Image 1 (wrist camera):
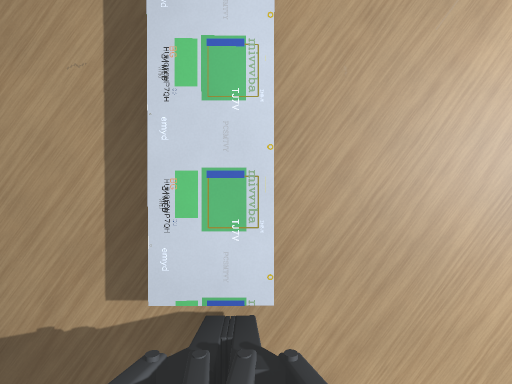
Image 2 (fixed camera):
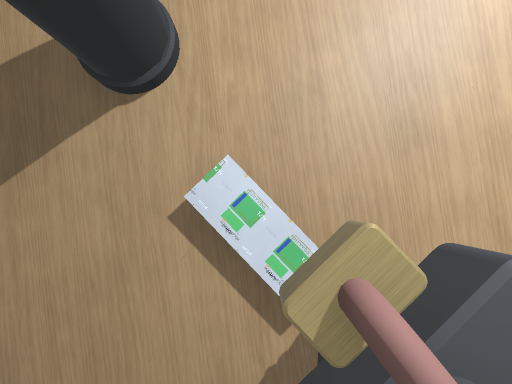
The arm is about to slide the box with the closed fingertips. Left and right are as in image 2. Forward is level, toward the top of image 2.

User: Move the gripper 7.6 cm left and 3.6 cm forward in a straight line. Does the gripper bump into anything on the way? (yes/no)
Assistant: yes
